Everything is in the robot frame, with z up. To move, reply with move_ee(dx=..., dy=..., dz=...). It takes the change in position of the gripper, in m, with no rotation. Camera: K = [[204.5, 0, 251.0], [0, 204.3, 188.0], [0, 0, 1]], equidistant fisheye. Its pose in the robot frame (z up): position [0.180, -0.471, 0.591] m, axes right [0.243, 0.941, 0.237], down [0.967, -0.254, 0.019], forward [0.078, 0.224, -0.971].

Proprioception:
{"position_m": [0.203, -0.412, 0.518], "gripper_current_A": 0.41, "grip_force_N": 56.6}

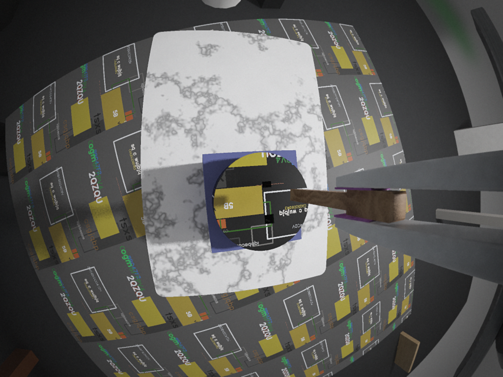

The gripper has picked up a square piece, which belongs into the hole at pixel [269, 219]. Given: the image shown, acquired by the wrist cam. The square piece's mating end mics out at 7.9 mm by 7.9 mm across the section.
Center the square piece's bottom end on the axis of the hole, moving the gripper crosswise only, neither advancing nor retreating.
move_ee(dx=0.021, dy=-0.011, dz=0.000)
